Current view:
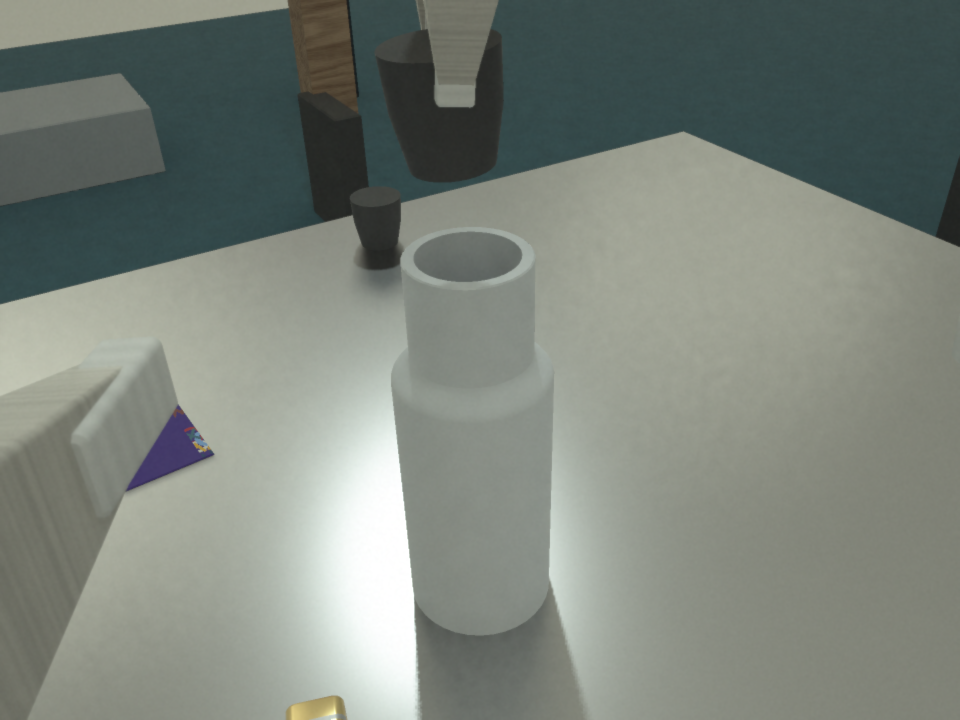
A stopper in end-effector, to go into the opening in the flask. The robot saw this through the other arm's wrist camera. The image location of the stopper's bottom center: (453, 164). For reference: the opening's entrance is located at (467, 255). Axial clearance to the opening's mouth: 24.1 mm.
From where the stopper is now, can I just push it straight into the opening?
No. Swing the stopper's top 4° right, pivoting on its bottom. Shift the stopper 2.7 mm right and 1.4 mm toward the camera. Then guide it straight in.

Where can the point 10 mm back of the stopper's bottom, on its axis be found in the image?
(448, 124)

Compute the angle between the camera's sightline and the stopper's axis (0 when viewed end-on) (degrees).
68°

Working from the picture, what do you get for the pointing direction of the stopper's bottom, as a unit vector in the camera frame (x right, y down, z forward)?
[0.10, 0.82, 0.57]

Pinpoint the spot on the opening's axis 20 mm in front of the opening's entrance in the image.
(464, 182)

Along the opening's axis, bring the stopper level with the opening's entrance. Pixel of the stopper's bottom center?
(457, 253)

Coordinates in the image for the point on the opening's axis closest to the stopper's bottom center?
(464, 166)
